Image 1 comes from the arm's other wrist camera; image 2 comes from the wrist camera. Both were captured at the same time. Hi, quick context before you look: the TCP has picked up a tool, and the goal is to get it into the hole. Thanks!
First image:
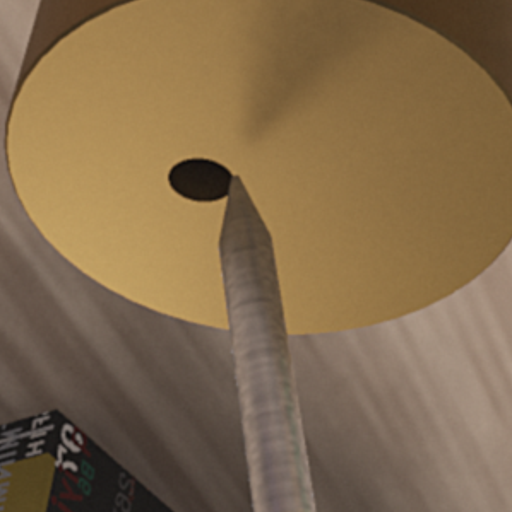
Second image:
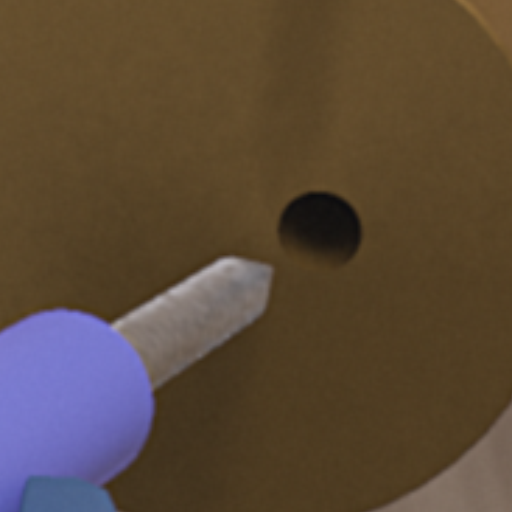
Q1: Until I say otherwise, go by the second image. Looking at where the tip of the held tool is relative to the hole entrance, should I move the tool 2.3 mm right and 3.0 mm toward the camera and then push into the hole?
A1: No. Swing the tool's tail end 13 degrees right and 3 degrees away from the camera, pivoting on its leading end. Then make that move, and push it straight in.
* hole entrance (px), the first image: [201, 180]
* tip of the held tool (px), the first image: [235, 177]
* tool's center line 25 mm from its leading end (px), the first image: [278, 470]
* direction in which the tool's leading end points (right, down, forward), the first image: [-0.20, -0.76, 0.62]
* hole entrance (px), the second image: [319, 231]
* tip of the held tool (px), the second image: [267, 270]
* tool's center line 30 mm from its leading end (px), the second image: [78, 391]
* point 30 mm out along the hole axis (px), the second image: [261, 418]
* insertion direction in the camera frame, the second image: [0.02, -0.32, 0.95]
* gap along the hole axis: 1.6 mm
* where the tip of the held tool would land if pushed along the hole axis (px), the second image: [270, 262]
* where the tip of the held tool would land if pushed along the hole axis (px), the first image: [237, 162]
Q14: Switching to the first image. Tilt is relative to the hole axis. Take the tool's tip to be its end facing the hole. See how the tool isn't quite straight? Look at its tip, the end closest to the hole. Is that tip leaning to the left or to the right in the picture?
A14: Left
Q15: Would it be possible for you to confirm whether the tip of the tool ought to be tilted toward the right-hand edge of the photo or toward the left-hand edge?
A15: It ought to be tilted toward the right-hand edge.
